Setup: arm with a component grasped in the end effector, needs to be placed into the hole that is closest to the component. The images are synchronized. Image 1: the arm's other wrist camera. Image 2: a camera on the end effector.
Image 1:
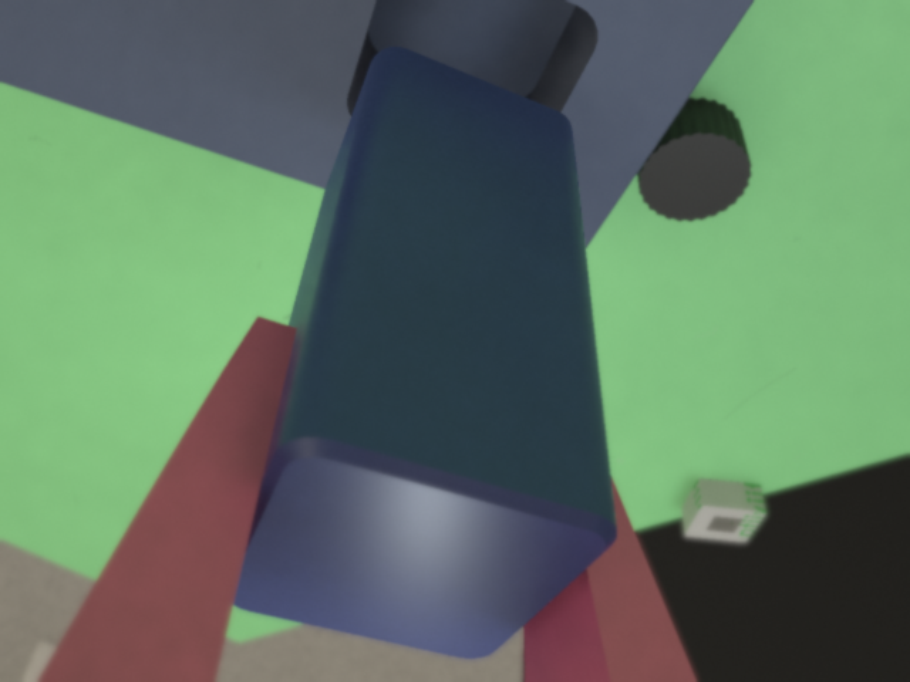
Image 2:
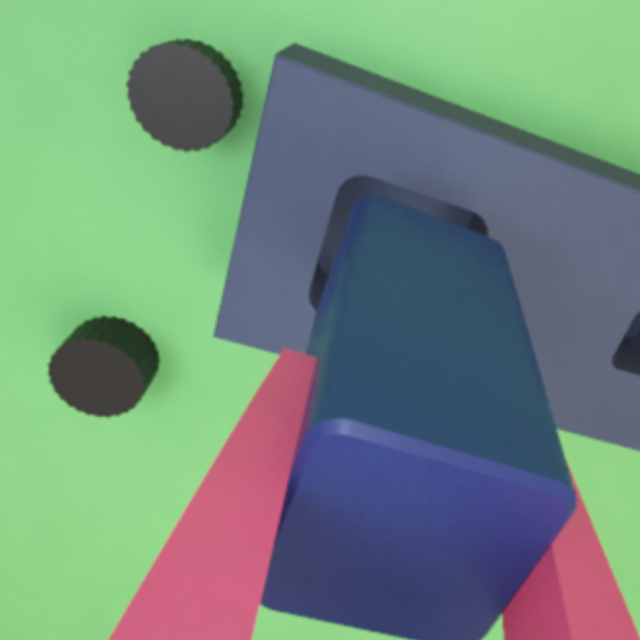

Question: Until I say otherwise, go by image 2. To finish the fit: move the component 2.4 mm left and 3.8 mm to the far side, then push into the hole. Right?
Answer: No. Swing the component's rear end 2° right and 4° to the near side, pivoting on its tip. Roll it 2° counterclockwise, as seen from its rear end. Then make that move, and guide it straight in.
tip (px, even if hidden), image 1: (443, 163)
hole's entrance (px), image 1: (466, 74)
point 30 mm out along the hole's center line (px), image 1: (453, 178)
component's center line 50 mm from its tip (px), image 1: (421, 390)
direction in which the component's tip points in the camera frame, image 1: [0.04, -0.71, 0.70]
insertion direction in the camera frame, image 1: [0.08, -0.75, 0.65]
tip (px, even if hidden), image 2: (408, 284)
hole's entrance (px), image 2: (397, 266)
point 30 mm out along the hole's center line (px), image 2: (399, 318)
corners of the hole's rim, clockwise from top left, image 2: (344, 167), (496, 219), (443, 351), (303, 311)
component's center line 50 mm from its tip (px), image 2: (407, 429)
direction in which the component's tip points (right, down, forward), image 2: [-0.04, -0.55, 0.83]
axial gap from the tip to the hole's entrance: 21.2 mm
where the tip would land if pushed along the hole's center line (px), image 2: (406, 251)
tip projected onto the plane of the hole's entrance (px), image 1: (453, 92)

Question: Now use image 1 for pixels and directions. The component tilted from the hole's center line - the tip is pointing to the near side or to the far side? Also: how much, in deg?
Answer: far side, 4°
